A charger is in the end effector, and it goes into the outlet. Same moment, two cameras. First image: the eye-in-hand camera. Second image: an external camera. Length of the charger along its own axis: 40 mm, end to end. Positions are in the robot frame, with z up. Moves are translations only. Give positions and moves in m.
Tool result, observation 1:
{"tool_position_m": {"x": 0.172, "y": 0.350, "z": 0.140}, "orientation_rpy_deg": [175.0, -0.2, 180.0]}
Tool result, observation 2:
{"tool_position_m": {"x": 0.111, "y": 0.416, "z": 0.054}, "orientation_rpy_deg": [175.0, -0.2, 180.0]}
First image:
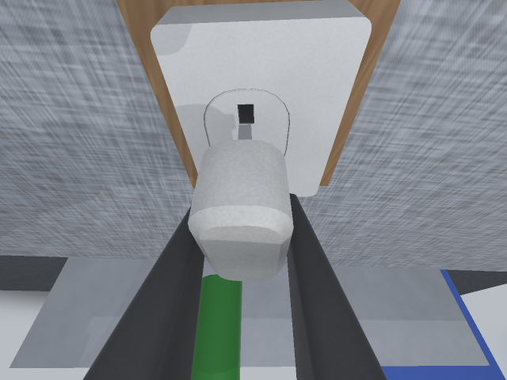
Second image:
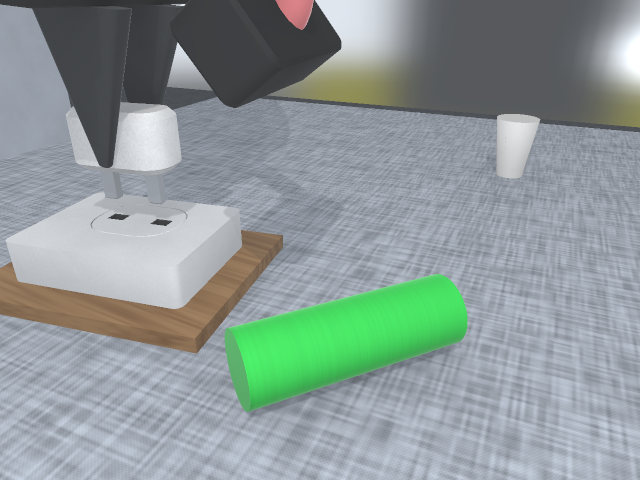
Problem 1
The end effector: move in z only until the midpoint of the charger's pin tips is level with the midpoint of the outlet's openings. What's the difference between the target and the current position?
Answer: {"x": 0.000, "y": 0.000, "z": -0.009}

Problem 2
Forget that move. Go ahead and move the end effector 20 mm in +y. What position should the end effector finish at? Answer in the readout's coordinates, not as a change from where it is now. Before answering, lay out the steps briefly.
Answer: Now at {"x": 0.111, "y": 0.416, "z": 0.054}
Move by {"x": 0.000, "y": 0.020, "z": 0.000}
x: 0.111 + 0.000 = 0.111
y: 0.416 + 0.020 = 0.436
z: 0.054 + 0.000 = 0.054
=> {"x": 0.111, "y": 0.436, "z": 0.054}

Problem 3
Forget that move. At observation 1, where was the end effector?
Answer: {"x": 0.172, "y": 0.350, "z": 0.140}
